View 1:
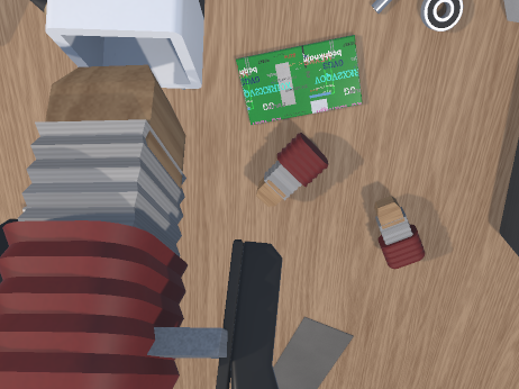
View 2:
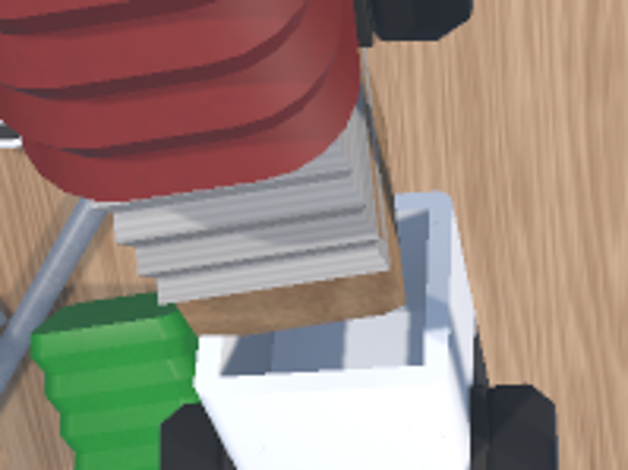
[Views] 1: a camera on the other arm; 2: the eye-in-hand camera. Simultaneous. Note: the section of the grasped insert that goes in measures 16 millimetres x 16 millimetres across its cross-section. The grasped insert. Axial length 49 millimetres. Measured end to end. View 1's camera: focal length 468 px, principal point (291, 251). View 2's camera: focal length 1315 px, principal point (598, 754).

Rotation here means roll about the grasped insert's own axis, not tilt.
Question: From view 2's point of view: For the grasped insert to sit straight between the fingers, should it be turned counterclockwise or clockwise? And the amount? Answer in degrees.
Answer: Clockwise, 6.2 degrees

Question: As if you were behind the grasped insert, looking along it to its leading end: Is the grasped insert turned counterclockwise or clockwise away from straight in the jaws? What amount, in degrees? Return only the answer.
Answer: Counterclockwise, 6.2 degrees

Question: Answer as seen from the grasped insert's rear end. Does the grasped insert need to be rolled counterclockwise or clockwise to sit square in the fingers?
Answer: Clockwise
